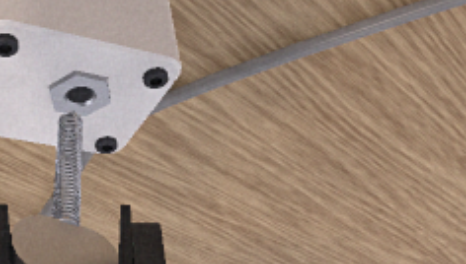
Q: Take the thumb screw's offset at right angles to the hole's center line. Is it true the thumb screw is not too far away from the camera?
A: Yes
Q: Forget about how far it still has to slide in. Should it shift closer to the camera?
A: No
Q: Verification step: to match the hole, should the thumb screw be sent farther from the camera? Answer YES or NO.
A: YES
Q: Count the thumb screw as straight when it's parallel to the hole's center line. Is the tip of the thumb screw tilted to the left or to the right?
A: The tip is tilted to the right.
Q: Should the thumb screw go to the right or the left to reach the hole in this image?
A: The right
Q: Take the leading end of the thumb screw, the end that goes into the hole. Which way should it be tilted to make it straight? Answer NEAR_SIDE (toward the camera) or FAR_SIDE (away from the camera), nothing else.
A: NEAR_SIDE
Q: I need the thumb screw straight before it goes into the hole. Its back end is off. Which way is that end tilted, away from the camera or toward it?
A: Toward the camera.
